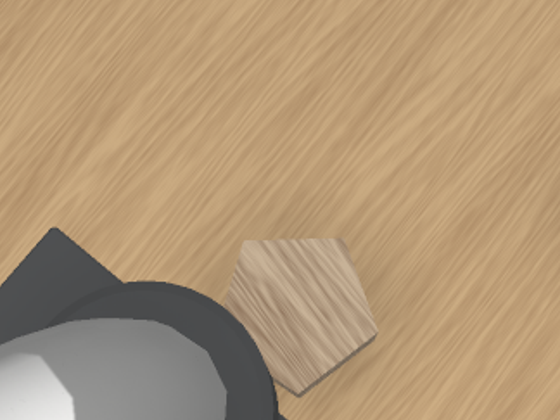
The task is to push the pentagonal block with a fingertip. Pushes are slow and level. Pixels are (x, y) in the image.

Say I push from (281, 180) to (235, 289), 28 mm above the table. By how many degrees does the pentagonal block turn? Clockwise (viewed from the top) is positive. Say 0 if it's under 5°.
-40
